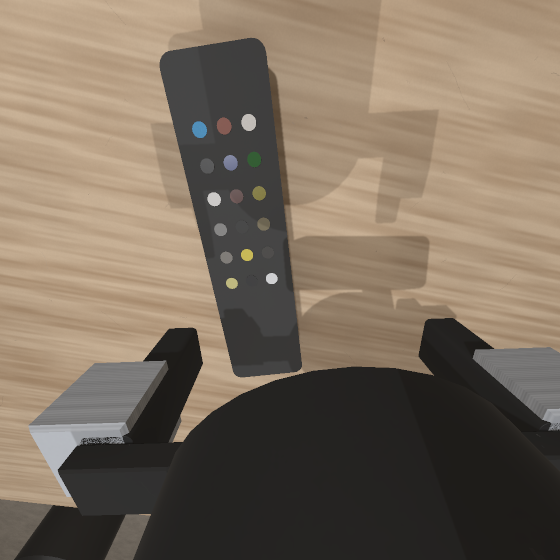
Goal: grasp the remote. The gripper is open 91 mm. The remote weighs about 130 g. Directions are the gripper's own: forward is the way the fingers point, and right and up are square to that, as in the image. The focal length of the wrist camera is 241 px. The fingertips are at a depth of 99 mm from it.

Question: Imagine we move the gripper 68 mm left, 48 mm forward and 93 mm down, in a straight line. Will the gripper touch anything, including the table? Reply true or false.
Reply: false

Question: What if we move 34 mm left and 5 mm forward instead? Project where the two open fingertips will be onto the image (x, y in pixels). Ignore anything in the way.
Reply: (125, 343) and (335, 335)

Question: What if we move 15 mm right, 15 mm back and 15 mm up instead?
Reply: (224, 334) and (498, 324)

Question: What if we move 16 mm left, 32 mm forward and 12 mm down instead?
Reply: (191, 331) and (355, 325)

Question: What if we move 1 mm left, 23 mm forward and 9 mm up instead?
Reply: (210, 302) and (397, 295)

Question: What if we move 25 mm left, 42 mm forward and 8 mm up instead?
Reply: (176, 291) and (337, 284)

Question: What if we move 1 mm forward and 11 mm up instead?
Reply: (196, 322) and (425, 313)

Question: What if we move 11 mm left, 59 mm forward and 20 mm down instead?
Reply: (215, 319) and (351, 314)
